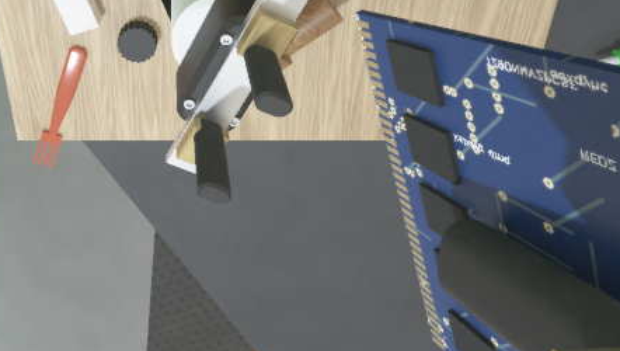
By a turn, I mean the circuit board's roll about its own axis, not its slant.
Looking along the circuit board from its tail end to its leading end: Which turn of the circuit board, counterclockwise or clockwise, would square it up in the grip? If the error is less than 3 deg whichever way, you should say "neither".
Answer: clockwise
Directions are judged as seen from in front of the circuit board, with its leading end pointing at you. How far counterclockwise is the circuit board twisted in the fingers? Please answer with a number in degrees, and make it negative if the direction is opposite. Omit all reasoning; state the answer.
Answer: -20
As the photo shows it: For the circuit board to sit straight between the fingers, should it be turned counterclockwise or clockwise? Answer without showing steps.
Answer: clockwise
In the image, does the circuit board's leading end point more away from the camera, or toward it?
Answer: away
